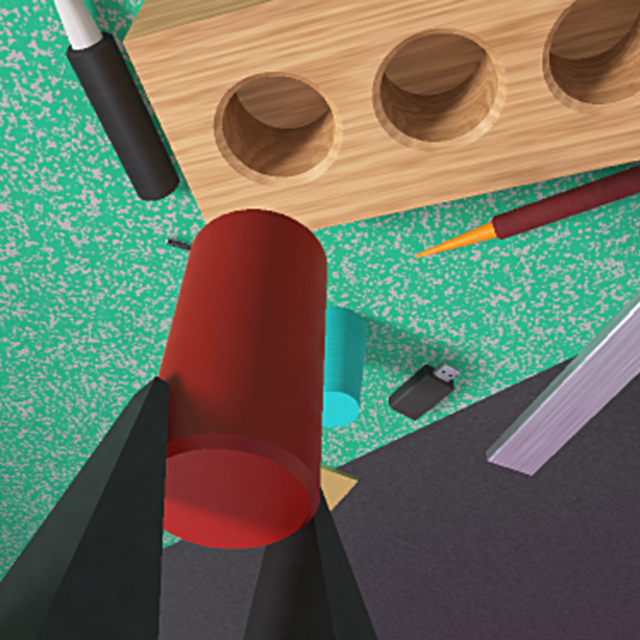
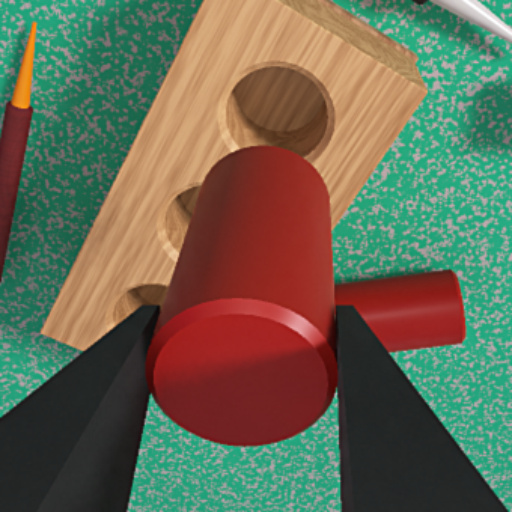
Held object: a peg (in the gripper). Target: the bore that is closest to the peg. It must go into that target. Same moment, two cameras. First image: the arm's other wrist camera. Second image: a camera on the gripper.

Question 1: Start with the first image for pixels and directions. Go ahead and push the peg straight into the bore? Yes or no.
Yes. It's lined up and straight, so guide it straight in.

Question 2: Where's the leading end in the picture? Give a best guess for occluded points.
(259, 261)

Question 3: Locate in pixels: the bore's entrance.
(278, 132)

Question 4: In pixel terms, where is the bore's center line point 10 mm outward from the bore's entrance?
(275, 152)

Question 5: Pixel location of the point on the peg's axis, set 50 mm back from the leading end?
(230, 461)

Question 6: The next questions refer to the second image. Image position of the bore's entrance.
(276, 119)

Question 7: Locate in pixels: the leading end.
(265, 203)

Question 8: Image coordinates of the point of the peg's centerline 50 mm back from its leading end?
(245, 351)

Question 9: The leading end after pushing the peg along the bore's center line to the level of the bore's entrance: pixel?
(276, 118)

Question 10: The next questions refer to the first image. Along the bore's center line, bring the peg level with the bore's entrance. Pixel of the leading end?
(277, 133)
